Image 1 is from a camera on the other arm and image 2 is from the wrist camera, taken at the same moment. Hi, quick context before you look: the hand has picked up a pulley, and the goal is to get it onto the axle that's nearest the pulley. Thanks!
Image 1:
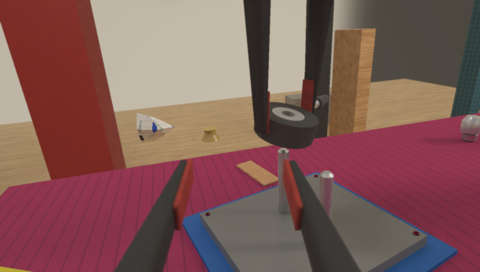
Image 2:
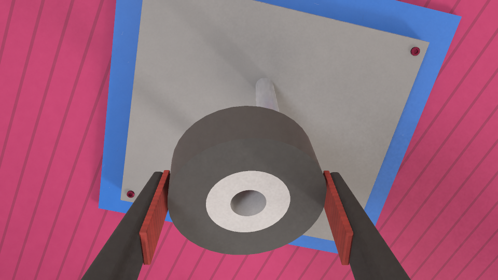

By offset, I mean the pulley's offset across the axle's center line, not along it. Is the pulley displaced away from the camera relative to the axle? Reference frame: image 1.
No
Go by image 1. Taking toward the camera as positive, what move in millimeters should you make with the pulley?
-11.7 mm
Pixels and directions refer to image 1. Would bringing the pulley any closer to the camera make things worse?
Yes
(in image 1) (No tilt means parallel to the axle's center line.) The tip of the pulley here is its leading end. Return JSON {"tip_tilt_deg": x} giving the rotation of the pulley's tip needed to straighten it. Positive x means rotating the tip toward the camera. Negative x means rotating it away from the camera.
{"tip_tilt_deg": 4}
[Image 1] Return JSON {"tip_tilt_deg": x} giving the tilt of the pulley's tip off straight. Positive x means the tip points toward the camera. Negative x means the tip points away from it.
{"tip_tilt_deg": -4}
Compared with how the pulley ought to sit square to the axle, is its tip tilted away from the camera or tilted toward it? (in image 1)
Away from the camera
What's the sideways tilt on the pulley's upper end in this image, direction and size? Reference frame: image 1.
Right, 14°
